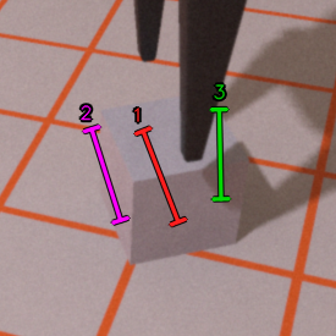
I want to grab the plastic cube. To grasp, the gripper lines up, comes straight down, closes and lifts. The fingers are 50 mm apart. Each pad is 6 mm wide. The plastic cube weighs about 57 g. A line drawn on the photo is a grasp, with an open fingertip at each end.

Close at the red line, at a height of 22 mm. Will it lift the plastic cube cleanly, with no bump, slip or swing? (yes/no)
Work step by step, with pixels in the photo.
Open fingertips: (143, 131) and (178, 221)
Way in: clear.
The fingers overlap it by 18 mm from their tips.
Width at the pads: 39 mm
Once gripped, the pads press on it head-on.
Weight: about 57 g
Center of mass: (168, 177), 3 mm horizontally from the middle of where it's gripped
The pads can hold that.
Answer: yes
